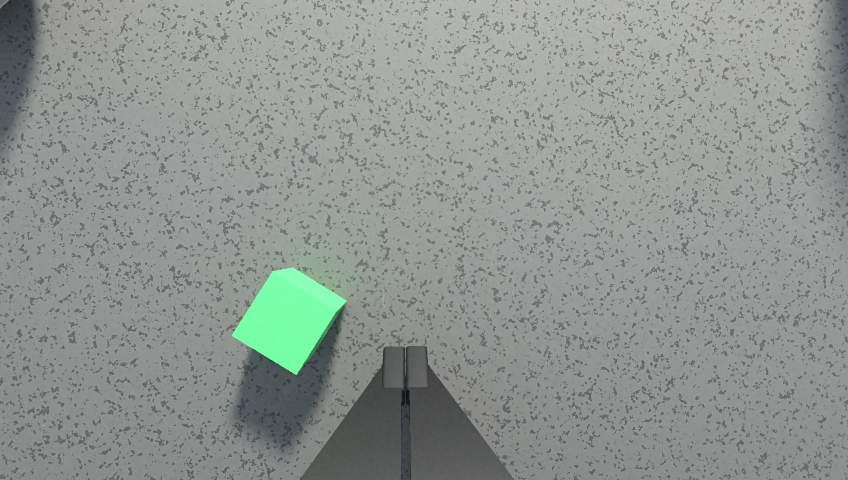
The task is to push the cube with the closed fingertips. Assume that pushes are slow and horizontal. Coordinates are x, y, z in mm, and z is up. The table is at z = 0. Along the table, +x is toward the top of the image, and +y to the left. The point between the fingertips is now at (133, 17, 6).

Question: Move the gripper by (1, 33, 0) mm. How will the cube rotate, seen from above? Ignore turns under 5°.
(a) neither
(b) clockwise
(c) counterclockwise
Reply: b

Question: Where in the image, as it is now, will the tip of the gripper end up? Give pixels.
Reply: (304, 350)

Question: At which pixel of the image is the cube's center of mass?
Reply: (294, 316)

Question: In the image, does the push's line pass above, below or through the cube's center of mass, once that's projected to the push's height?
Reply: Below it

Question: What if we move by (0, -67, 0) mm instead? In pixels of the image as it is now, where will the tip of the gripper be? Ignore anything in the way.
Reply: (602, 351)

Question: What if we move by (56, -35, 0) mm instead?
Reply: (507, 187)

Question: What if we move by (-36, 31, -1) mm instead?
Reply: (311, 463)

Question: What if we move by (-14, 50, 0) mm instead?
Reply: (250, 397)
